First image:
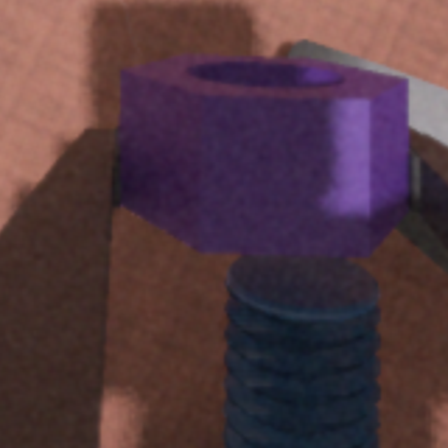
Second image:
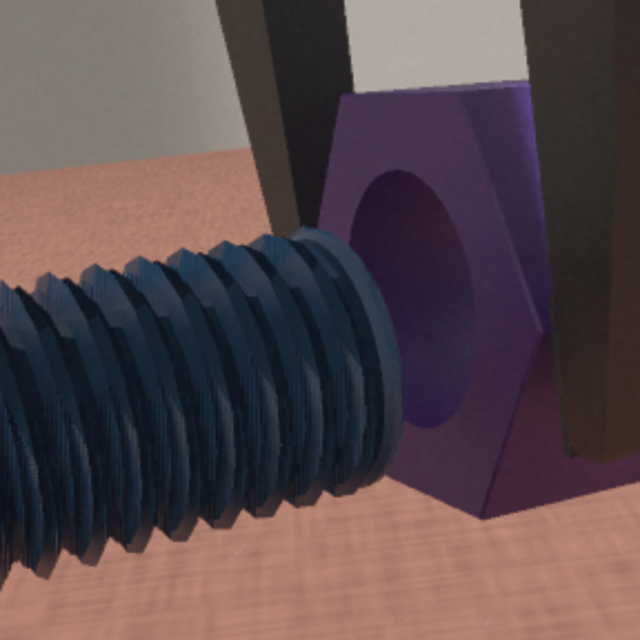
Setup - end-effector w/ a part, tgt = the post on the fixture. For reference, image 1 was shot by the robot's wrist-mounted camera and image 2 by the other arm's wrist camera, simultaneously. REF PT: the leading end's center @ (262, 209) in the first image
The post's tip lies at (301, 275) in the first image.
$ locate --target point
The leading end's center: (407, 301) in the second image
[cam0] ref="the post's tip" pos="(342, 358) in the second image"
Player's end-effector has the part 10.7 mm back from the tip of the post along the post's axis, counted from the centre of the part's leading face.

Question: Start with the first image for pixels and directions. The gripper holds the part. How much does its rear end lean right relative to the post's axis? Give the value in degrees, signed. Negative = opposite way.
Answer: 0

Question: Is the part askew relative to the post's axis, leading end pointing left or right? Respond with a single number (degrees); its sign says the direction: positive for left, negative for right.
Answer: 0

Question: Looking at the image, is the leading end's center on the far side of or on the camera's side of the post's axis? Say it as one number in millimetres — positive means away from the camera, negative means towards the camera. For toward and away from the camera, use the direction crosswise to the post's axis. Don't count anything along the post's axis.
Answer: -3.5

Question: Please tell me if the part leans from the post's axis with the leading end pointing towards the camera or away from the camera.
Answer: Towards

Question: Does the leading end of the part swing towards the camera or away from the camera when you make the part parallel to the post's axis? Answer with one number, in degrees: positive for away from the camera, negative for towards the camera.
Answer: 2
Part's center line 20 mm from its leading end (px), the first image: (264, 76)
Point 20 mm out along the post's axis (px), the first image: (303, 144)
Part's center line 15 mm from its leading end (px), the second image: (537, 280)
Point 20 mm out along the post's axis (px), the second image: (528, 316)
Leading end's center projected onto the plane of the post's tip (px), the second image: (306, 322)
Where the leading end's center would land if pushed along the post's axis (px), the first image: (261, 281)

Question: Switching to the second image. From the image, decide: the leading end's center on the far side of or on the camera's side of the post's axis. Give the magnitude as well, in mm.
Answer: Far side, 5.9 mm
